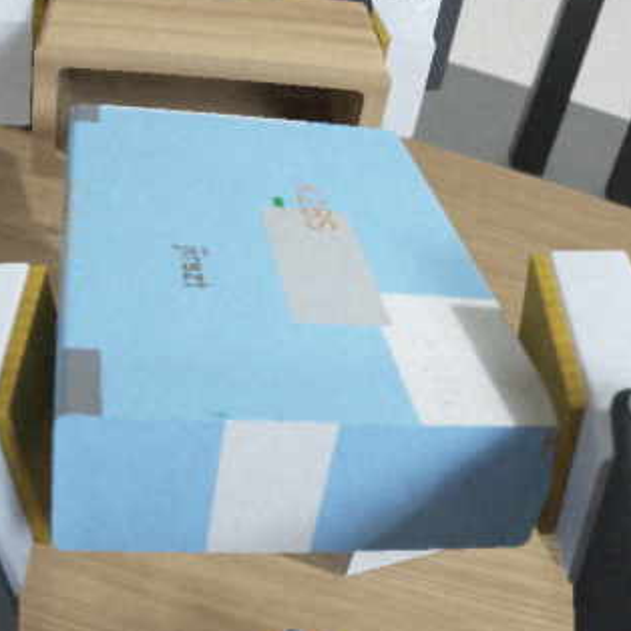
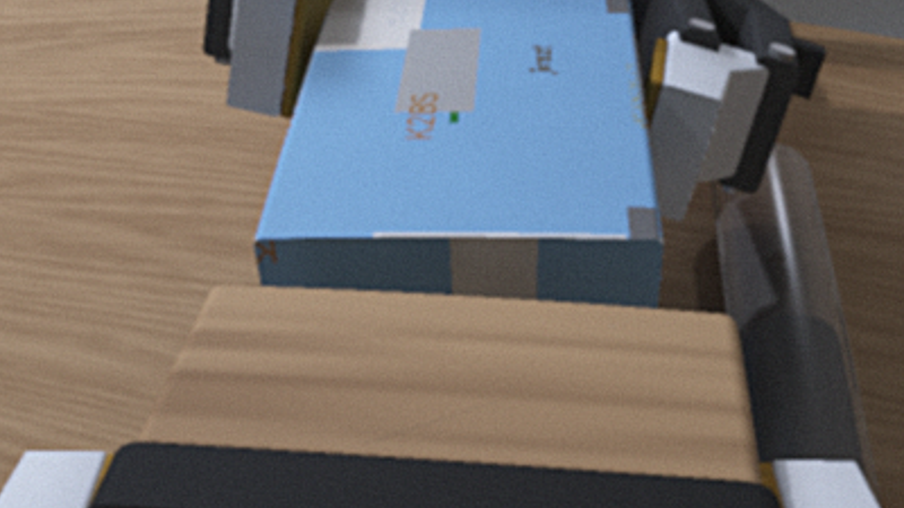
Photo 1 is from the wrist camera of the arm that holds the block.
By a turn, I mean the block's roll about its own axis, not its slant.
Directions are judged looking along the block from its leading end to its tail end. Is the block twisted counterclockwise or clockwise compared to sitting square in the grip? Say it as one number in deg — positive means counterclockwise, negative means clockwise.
+11

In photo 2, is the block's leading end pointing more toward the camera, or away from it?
toward
